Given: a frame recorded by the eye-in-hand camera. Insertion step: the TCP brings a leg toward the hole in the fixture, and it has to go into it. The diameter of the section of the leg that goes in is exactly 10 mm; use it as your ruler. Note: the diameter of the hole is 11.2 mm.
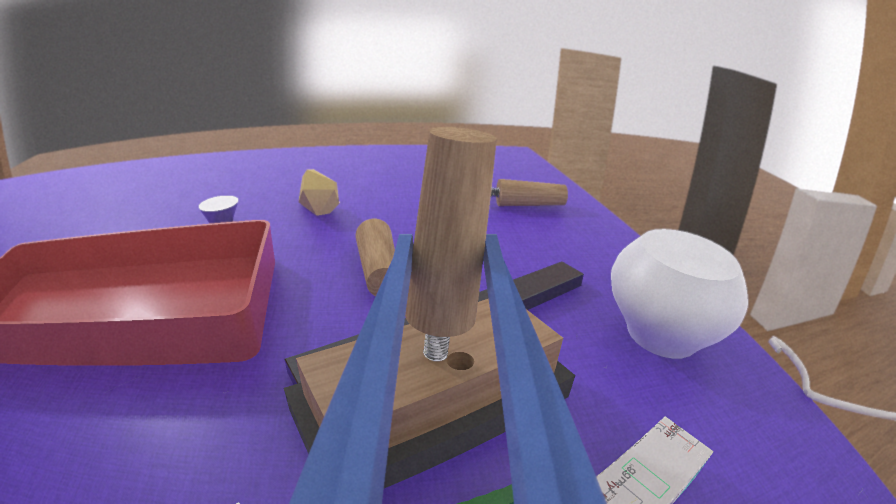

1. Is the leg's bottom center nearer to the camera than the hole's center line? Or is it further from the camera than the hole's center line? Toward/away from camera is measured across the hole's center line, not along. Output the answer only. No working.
further

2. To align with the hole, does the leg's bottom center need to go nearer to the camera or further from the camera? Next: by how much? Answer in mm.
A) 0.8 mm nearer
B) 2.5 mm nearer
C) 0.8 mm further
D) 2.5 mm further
B

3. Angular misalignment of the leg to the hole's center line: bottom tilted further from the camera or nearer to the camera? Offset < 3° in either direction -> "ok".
ok

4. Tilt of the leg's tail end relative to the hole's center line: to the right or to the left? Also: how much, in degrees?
3° right

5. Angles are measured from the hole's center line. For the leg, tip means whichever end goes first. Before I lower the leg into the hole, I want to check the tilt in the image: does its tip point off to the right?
No

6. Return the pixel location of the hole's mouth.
[460, 360]

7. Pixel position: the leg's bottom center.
[435, 354]

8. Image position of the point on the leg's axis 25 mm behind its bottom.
[441, 303]

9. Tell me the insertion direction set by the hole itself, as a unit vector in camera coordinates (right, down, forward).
[-0.05, 0.89, 0.46]

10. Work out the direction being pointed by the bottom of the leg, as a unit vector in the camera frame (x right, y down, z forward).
[-0.11, 0.88, 0.46]

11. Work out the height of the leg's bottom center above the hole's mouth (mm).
0.4

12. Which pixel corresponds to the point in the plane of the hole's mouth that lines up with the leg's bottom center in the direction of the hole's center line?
[435, 354]

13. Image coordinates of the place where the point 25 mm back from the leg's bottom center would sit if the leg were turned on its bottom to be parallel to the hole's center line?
[437, 303]
